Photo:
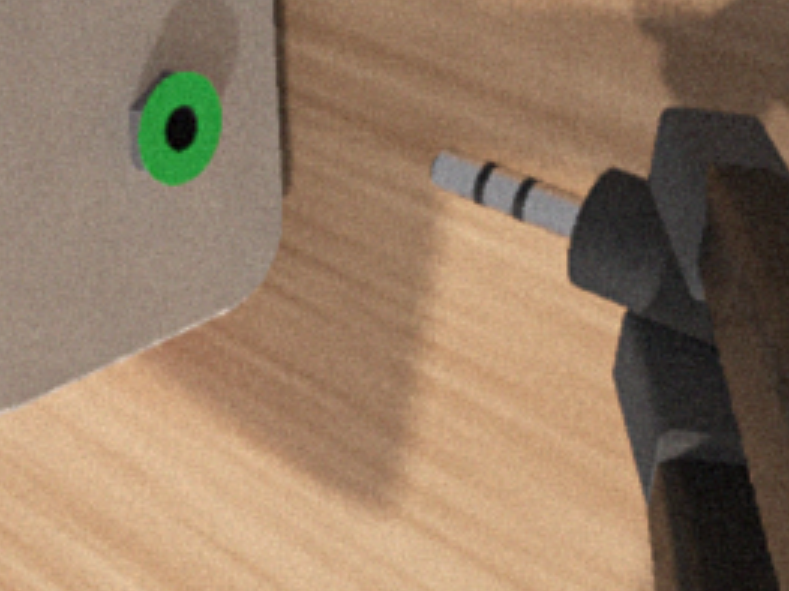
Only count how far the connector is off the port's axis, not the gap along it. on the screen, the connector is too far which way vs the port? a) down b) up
b
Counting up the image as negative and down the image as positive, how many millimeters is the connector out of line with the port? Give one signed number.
-1.5 mm
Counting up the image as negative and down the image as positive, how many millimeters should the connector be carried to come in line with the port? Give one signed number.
+1.5 mm
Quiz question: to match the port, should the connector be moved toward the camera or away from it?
Toward it
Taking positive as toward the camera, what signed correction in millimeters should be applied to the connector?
+1.6 mm
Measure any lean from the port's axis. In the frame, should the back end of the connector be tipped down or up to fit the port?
up
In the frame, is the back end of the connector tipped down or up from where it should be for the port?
down
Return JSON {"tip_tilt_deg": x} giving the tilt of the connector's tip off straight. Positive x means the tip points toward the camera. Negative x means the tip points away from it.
{"tip_tilt_deg": 10}
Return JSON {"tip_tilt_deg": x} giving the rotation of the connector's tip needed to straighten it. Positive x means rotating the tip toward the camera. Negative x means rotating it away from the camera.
{"tip_tilt_deg": -10}
